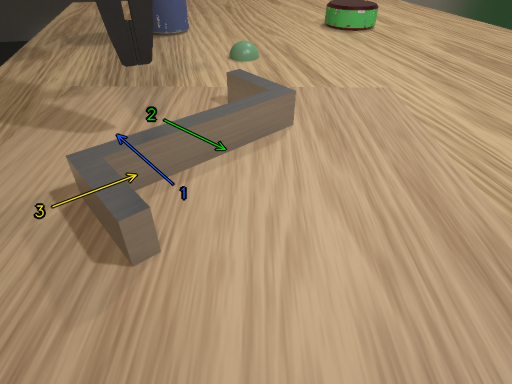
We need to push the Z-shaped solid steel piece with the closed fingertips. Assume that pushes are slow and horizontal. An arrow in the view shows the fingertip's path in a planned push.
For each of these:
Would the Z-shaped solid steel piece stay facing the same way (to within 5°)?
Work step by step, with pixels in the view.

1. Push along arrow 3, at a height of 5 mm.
Center of mass: (202, 137)
Path: (52, 206) to (135, 175)
The line of the push goes through the center of mass.
That leaves almost no lever to turn it.
Answer: Yes
